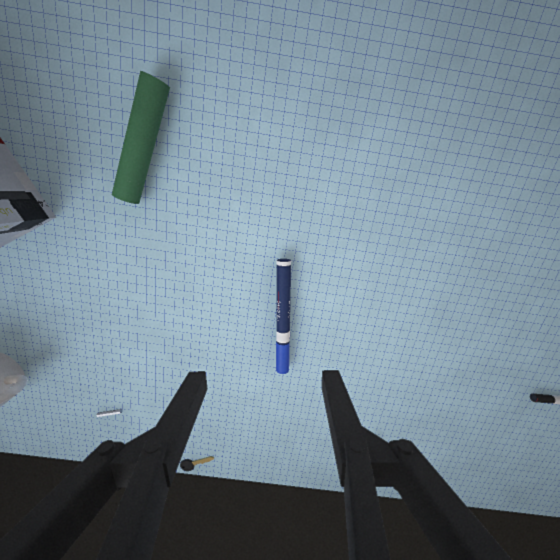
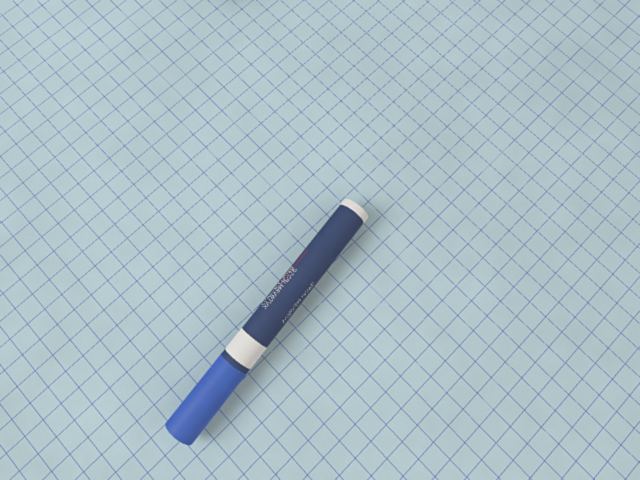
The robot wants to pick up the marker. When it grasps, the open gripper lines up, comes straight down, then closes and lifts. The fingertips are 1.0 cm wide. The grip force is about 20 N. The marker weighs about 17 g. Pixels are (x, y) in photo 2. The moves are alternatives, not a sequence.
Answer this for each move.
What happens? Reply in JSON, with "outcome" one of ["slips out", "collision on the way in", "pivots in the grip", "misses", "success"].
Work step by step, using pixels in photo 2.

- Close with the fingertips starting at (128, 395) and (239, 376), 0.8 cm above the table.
Way in: a finger hits the marker at (236, 366).
Answer: {"outcome": "collision on the way in"}

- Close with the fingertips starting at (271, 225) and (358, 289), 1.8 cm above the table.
Way in: clear.
Between the pads: nothing. They close 0.2 cm short of it.
Answer: {"outcome": "misses"}
